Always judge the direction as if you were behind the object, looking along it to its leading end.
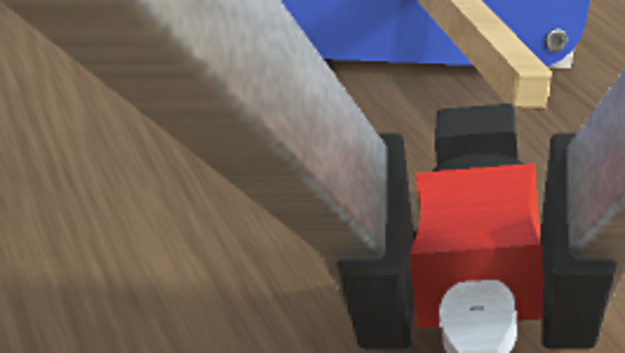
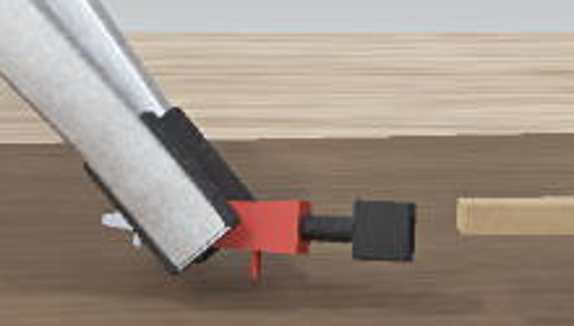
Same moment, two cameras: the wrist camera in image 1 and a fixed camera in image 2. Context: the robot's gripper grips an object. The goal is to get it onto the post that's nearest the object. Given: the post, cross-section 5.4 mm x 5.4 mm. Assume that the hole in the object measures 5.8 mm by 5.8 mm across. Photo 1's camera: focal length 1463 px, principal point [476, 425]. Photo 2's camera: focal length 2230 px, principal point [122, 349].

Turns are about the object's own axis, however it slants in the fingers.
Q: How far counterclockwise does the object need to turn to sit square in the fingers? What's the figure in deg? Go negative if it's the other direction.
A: -4.9
